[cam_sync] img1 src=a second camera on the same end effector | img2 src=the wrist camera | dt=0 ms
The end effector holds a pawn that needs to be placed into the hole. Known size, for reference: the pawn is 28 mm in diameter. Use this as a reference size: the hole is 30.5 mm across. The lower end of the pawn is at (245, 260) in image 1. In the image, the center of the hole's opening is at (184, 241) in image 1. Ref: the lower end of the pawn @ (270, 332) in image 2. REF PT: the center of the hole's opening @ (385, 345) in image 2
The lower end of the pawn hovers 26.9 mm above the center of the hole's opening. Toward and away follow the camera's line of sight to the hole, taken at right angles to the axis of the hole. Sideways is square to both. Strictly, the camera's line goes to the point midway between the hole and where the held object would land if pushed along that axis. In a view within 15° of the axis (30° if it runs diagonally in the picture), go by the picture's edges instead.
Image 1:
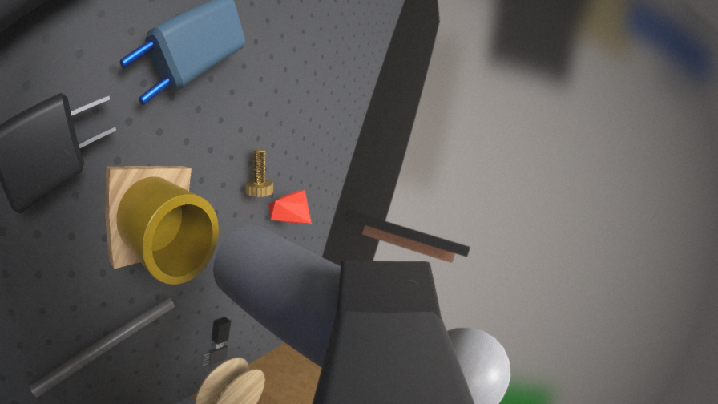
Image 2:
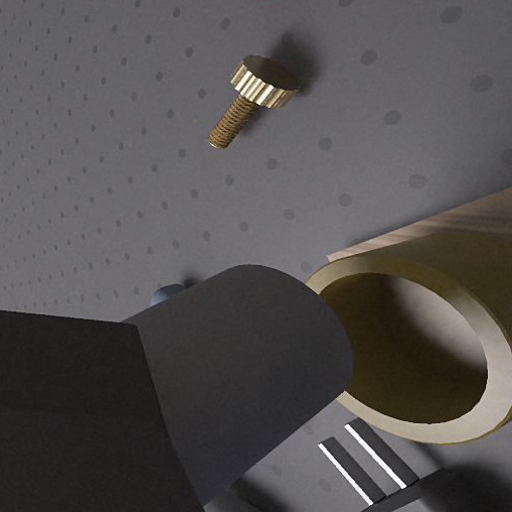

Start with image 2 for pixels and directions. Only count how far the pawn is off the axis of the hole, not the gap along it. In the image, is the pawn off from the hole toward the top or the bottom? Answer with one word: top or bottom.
top
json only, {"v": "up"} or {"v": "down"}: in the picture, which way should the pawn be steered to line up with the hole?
{"v": "down"}
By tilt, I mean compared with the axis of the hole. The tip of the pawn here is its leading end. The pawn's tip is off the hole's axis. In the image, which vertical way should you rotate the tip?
Down
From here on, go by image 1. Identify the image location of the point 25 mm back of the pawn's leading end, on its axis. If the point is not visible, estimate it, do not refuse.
(294, 293)
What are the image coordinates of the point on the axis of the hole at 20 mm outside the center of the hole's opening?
(214, 262)
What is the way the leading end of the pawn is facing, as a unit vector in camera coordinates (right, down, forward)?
[-0.85, -0.28, 0.45]
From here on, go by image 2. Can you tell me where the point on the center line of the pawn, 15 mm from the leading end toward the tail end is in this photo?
(219, 364)
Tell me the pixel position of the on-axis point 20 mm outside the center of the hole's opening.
(323, 371)
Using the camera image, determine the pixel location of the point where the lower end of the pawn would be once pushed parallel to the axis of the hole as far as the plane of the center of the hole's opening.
(355, 304)
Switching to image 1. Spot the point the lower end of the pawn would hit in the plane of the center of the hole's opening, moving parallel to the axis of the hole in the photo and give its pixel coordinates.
(201, 235)
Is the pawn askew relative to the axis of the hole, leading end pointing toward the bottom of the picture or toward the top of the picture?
Up
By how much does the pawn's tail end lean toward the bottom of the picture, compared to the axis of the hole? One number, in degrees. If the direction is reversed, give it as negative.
5
